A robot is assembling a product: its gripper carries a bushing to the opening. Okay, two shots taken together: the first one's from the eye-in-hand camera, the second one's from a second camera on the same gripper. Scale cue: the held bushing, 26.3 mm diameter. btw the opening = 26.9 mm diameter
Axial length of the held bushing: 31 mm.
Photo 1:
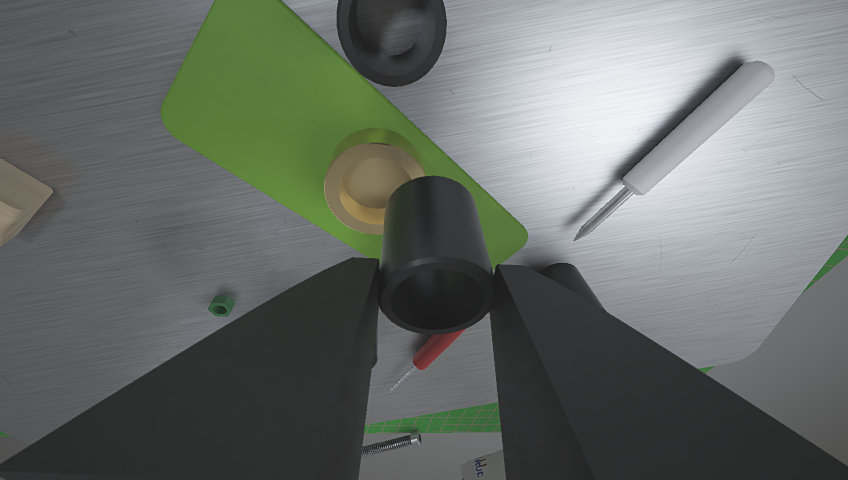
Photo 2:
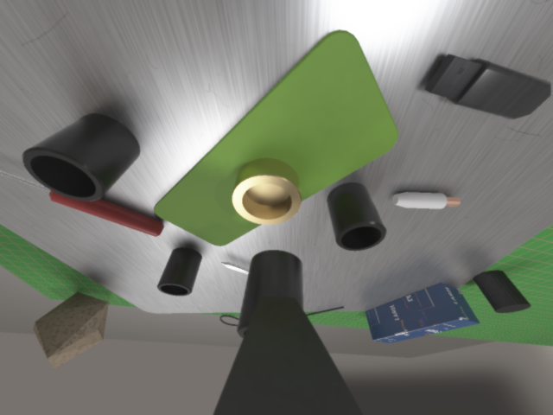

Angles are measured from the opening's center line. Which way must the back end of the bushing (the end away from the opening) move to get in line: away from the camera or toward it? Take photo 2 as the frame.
Away from the camera

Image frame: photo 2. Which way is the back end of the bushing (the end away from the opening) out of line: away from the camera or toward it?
Toward it

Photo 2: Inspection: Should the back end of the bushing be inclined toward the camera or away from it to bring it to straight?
The back end should be inclined 4° away from the camera.

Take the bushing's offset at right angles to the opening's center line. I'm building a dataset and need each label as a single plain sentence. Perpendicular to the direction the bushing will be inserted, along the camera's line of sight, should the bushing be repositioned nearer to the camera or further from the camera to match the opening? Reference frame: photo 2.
It should be repositioned nearer to the camera.

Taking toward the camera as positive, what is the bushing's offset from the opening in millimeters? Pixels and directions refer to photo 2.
-16.5 mm

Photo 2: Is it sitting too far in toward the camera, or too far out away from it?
Too far out away from it

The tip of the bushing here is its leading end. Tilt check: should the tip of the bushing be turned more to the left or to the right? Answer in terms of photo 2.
left

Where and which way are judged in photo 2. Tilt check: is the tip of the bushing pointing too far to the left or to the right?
right

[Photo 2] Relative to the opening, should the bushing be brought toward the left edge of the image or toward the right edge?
It should be brought toward the left edge.

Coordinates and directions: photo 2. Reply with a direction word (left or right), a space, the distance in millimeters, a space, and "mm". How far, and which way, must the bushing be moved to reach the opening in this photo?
left 6.3 mm
